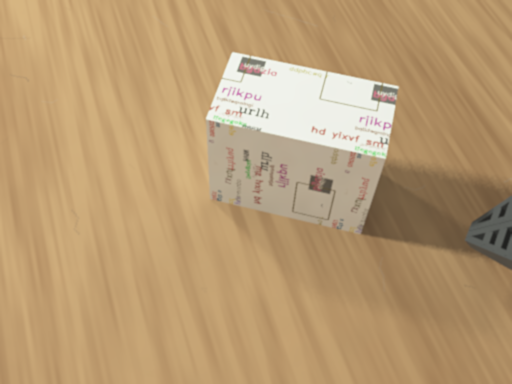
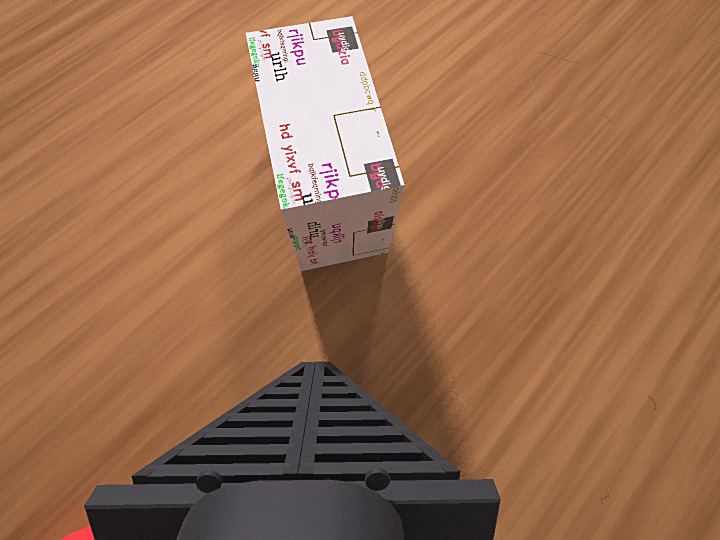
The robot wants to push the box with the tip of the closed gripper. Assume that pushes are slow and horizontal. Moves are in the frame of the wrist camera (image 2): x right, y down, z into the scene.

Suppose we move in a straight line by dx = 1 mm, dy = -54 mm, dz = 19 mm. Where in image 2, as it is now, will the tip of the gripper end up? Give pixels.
(323, 215)

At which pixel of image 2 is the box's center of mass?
(324, 154)

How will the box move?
It slides along with almost no turn.
